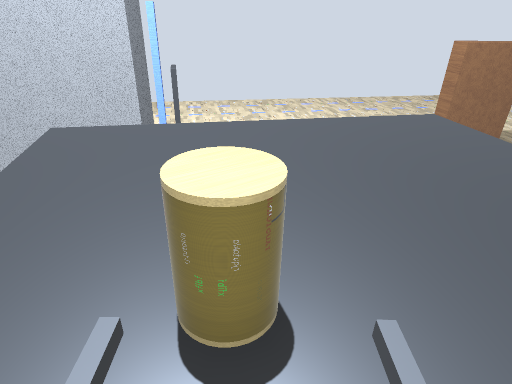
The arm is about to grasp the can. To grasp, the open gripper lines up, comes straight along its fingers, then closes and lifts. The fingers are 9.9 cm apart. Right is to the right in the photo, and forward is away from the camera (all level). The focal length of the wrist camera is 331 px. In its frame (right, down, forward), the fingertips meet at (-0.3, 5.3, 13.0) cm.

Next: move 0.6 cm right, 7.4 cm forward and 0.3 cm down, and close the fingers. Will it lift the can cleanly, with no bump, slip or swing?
No.

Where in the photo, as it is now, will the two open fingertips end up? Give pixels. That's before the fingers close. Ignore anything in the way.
(177, 225) and (343, 227)

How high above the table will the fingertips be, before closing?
7.9 cm

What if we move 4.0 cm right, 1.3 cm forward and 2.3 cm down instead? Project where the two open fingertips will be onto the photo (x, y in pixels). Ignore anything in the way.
(227, 338) and (440, 340)

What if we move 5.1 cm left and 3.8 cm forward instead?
(45, 259) and (247, 262)

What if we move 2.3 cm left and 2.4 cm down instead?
(77, 362) and (310, 364)

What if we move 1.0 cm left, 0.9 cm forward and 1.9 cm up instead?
(95, 271) and (350, 275)
